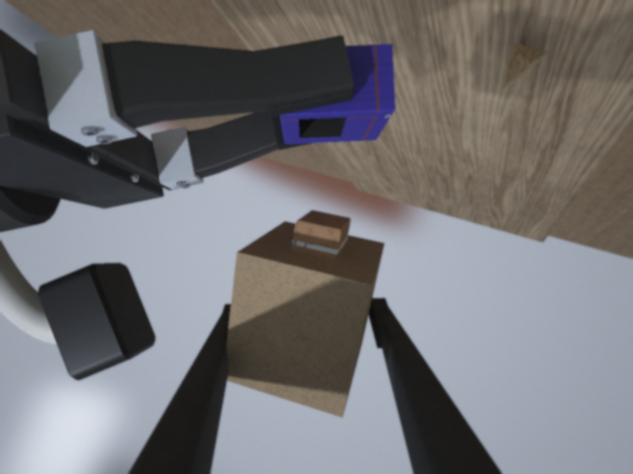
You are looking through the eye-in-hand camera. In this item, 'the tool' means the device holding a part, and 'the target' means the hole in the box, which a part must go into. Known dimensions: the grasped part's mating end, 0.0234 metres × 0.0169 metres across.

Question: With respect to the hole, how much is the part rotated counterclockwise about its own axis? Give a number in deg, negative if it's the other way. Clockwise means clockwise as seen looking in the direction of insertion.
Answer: 14
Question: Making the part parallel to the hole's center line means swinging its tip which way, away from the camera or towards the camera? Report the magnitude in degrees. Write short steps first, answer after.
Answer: If it were straight, the part would be seen about 85° from end-on
It's seen about 103° from end-on
Its rear end leans 103 - 85 = 18° away from the camera, so its tip points towards the camera
Final answer: 18° away
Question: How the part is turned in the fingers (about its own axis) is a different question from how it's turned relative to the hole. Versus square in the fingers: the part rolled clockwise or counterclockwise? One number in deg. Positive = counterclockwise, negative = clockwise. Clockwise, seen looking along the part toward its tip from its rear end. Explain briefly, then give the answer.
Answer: Across its tip, its midline runs from x=305, y=214 to x=345, y=223
Square in the fingers, that would run from x=304, y=215 to x=345, y=221
So it's rolled about 16° counterclockwise
Final answer: 16
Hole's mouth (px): x=321, y=128
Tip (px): x=325, y=218
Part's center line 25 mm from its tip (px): x=314, y=278
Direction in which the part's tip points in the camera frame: [0.15, -0.94, -0.30]
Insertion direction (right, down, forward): [-0.04, -1.00, 0.03]
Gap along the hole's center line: 35.0 mm
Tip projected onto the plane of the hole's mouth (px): x=321, y=128
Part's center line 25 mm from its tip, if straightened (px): x=328, y=284
